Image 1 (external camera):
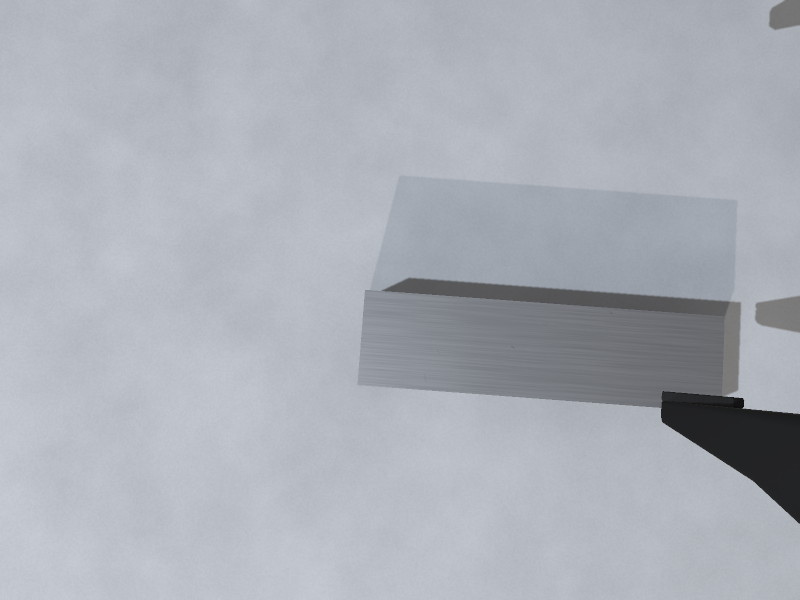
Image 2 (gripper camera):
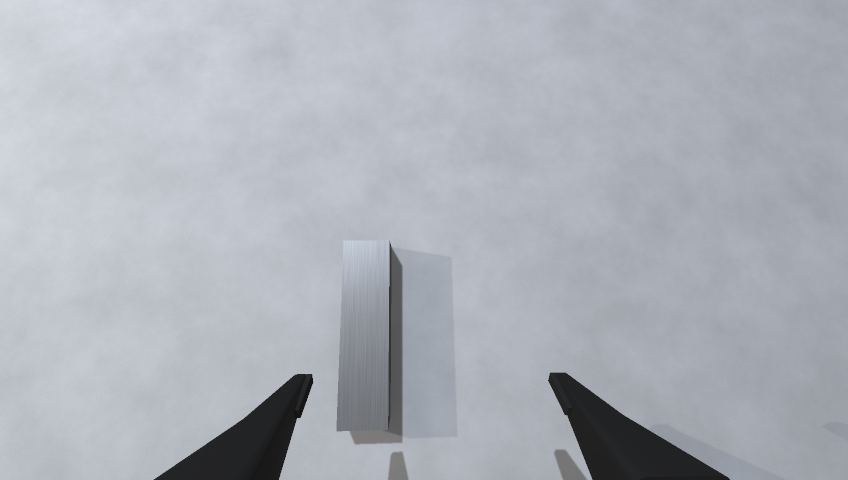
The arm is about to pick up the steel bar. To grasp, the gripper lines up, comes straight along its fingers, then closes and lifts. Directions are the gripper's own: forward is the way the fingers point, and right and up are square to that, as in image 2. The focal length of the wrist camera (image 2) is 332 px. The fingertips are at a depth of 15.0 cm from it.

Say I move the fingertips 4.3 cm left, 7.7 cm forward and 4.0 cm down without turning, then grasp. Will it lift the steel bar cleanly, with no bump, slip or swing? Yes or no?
Yes

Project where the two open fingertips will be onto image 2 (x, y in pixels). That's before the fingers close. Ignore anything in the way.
(287, 336) and (439, 336)

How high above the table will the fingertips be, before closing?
2.4 cm

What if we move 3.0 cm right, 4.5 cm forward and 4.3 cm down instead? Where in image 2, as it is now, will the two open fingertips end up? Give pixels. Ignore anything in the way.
(388, 375) and (557, 374)

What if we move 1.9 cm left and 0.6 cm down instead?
(271, 387) and (505, 385)
